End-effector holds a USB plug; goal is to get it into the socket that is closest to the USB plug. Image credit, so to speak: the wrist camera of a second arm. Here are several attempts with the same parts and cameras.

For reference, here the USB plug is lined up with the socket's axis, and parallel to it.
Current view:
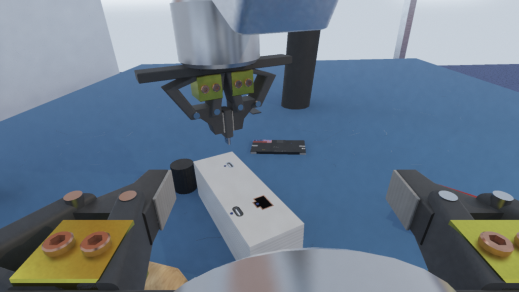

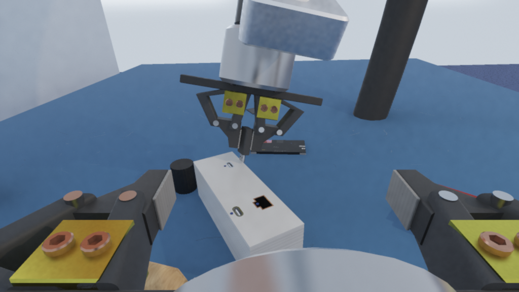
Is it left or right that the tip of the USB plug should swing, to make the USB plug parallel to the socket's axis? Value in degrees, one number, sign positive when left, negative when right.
-13

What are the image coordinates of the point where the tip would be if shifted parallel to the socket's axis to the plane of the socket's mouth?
(242, 162)

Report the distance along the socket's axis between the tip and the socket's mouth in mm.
1.2 mm
